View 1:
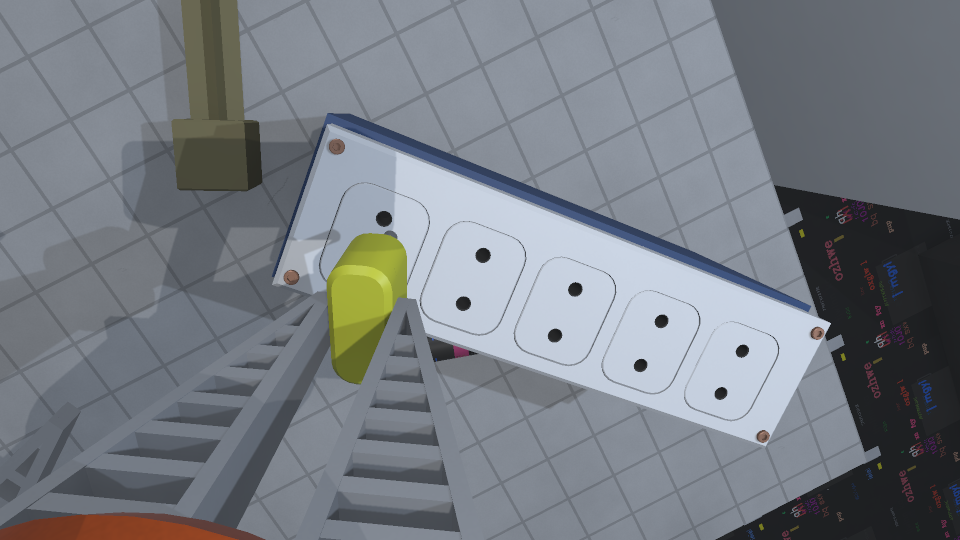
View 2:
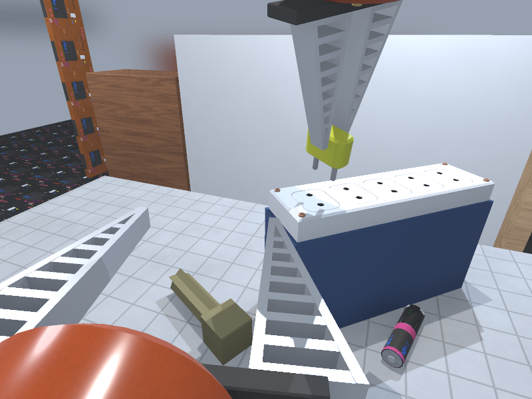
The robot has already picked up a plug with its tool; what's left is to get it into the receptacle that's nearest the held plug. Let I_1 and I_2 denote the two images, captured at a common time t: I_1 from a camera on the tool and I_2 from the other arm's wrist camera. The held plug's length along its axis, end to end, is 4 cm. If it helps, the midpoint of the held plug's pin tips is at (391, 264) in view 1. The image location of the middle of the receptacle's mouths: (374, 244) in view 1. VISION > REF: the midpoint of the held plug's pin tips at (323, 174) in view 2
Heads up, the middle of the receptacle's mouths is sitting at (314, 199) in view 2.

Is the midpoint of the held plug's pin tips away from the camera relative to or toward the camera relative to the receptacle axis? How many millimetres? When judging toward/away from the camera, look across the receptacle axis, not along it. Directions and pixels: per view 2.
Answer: away, 3 mm
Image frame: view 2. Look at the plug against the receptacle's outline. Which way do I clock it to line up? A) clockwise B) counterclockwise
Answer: A
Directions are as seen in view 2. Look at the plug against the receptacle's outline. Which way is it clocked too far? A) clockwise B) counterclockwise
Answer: B
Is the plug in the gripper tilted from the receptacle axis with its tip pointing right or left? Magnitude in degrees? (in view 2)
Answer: left, 3 deg
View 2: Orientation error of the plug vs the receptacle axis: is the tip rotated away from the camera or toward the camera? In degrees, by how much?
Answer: away, 16 deg
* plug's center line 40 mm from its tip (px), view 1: (359, 331)
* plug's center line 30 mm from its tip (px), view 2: (328, 142)
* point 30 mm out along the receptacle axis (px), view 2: (317, 165)
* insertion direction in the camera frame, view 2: [-0.01, 0.89, 0.45]
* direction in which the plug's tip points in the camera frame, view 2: [0.00, 0.73, 0.68]
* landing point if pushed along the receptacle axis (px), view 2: (321, 198)
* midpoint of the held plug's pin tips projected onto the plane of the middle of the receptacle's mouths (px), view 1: (391, 249)
